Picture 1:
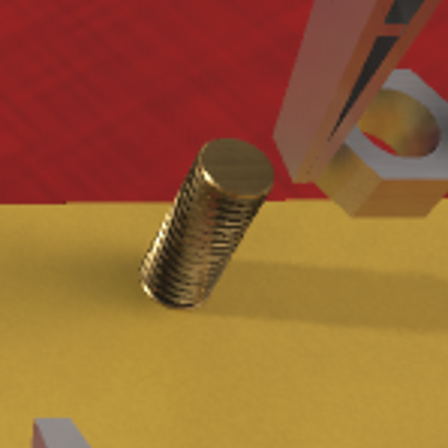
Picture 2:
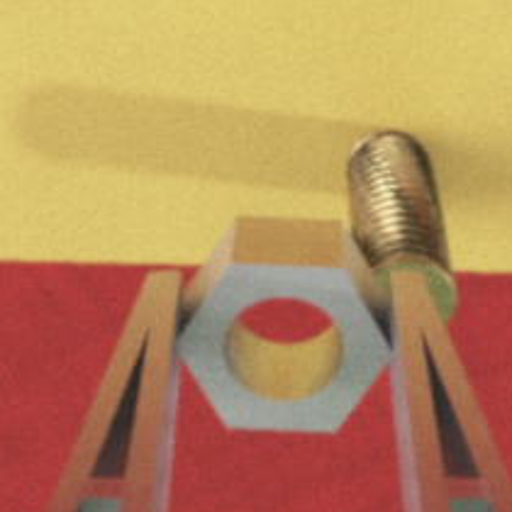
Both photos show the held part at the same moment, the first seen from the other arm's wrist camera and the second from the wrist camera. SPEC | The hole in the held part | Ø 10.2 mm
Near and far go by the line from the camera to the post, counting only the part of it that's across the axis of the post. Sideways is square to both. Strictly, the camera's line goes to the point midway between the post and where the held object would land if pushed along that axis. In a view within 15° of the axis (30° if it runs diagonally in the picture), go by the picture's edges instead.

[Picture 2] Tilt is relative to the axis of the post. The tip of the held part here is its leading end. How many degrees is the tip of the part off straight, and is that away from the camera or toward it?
4°, away from the camera
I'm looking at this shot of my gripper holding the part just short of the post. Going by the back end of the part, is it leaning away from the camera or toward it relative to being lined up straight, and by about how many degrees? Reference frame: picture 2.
Toward the camera, 4°
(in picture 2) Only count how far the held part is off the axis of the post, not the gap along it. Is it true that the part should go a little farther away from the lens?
Yes
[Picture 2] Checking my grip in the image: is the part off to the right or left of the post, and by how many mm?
Left, 11 mm
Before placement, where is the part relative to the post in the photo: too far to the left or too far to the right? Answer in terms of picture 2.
It's too far to the left.
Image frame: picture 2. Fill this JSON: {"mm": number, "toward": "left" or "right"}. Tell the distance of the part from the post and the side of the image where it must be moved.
{"mm": 11, "toward": "right"}
